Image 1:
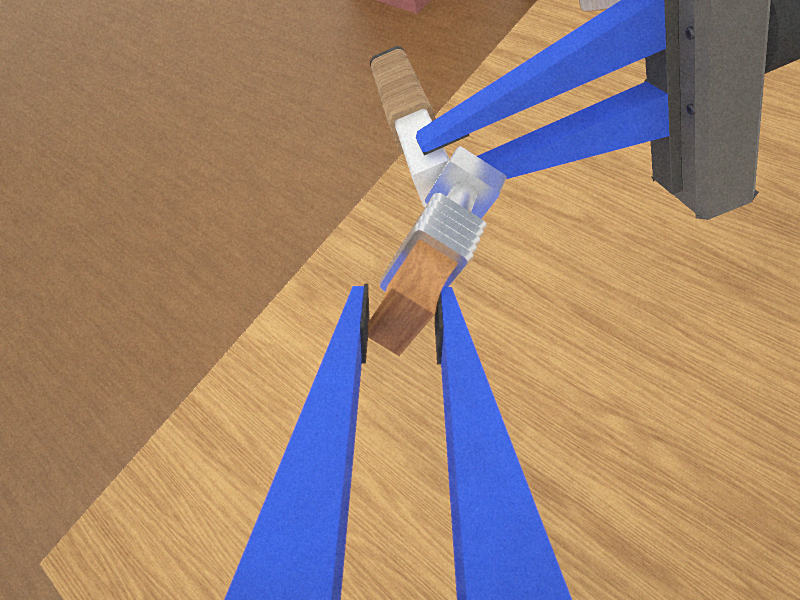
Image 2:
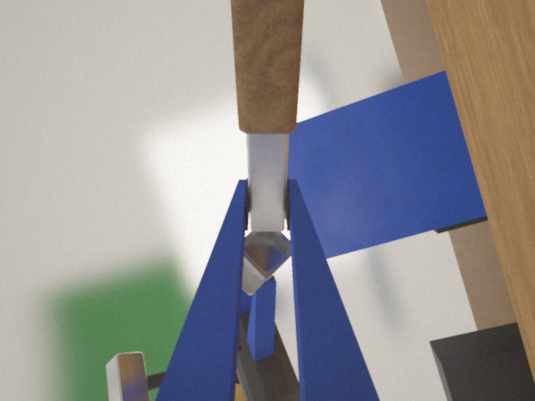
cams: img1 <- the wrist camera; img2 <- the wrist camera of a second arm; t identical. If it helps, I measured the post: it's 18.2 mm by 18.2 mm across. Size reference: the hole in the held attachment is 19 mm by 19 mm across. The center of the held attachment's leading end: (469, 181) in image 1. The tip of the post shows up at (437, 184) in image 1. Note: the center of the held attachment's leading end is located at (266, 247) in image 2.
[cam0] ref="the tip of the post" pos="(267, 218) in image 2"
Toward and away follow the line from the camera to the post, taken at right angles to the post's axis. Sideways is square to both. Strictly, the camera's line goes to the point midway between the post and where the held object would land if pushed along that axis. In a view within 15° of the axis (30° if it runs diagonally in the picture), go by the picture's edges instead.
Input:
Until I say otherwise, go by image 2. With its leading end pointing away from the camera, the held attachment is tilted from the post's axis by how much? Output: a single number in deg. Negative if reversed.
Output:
-28

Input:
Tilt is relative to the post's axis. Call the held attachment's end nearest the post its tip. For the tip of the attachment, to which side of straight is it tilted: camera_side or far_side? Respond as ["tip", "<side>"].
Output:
["tip", "camera_side"]

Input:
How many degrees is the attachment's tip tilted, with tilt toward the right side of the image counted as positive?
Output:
5°

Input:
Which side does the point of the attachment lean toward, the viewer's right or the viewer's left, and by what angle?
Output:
The viewer's right, 5°

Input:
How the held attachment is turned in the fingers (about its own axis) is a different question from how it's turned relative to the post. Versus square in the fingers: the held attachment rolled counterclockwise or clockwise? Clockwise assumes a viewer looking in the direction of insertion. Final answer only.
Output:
clockwise

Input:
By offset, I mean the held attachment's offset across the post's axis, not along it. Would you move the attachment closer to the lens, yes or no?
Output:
No
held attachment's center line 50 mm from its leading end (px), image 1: (433, 251)
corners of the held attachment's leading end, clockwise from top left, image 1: (459, 144), (508, 176), (479, 214), (433, 185)
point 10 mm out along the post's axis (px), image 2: (267, 231)
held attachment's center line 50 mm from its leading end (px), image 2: (259, 262)
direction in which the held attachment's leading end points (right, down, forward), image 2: [0.09, -0.32, -0.94]
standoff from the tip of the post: 8.1 mm
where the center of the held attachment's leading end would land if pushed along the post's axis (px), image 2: (266, 237)
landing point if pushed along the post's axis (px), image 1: (465, 172)
